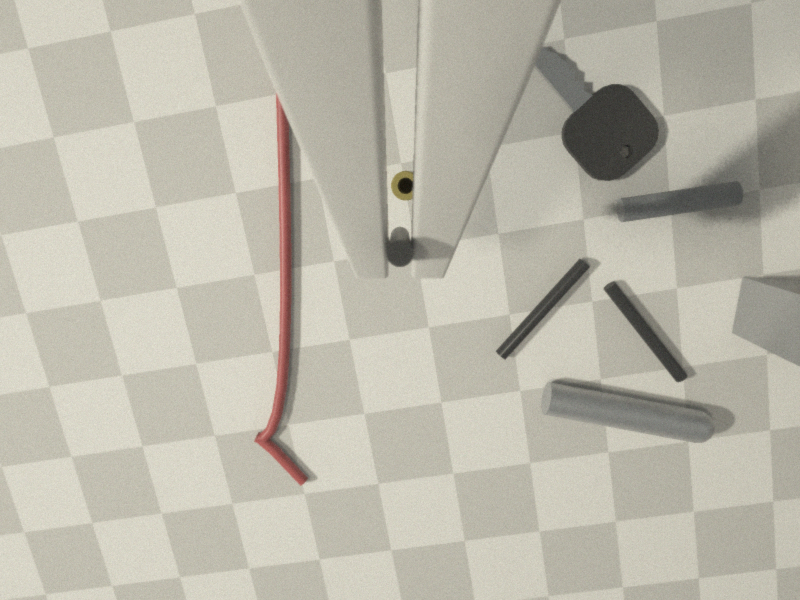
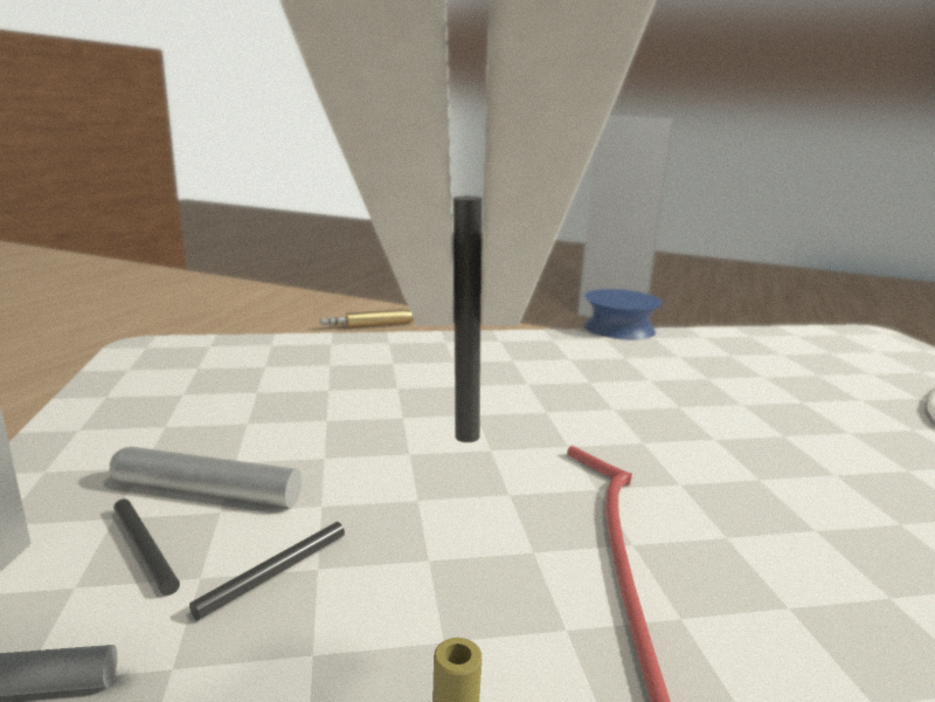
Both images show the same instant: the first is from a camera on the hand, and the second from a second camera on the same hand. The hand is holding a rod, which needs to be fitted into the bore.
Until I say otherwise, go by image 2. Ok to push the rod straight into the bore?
No. Swing the rod's back end 2 degrees right, pivoting on its tip. Move the rod 11.3 mm to the near side. Then slide it straight in.
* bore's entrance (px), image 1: [405, 185]
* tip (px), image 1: [400, 236]
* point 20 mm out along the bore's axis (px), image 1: [403, 186]
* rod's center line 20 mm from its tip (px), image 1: [400, 242]
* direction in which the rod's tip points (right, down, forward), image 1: [0.00, -0.18, 0.98]
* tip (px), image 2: [467, 436]
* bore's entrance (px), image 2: [458, 653]
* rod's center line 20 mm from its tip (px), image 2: [467, 330]
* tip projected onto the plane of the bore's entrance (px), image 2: [459, 609]
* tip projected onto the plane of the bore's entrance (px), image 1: [405, 223]
